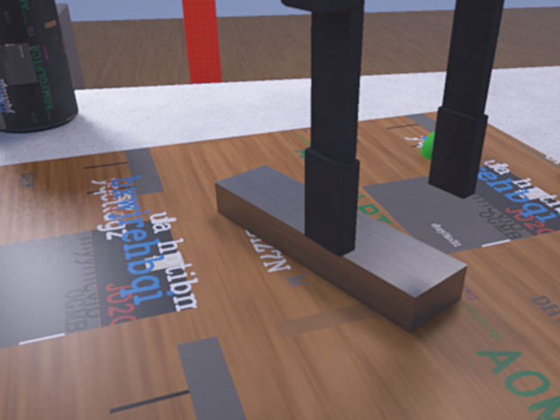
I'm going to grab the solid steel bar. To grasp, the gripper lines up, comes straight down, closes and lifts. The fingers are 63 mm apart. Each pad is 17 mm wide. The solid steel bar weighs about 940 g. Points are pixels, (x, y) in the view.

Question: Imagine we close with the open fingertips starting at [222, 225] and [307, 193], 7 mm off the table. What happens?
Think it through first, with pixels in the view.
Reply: Way in: clear.
The fingers overlap it by 13 mm from their tips.
Width at the pads: 38 mm
Once gripped, the pads press on it head-on.
Weight: about 940 g
Center of mass: [325, 235], 50 mm horizontally from the middle of where it's gripped
That's more twist than the pads can resist.
Answer: It swings in the fingers, since they grip too far from its center of mass.
